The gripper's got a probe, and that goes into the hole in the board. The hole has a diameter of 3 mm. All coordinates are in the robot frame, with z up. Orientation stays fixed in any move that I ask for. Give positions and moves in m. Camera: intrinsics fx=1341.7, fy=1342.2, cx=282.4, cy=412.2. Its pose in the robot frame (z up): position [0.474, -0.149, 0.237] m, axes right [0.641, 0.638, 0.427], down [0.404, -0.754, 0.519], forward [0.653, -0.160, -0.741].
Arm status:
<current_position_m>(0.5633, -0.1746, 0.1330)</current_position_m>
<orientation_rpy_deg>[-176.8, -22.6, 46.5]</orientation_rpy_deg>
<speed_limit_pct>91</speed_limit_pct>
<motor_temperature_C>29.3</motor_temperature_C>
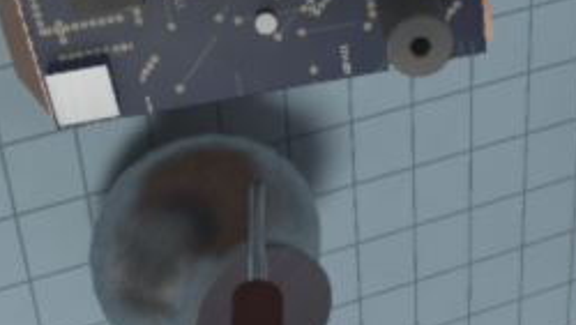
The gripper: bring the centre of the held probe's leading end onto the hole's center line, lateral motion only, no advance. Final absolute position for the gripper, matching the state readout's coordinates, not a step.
(0.5804, -0.1583, 0.1427)
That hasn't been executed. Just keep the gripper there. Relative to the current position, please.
(0.0000, 0.0000, 0.0000)
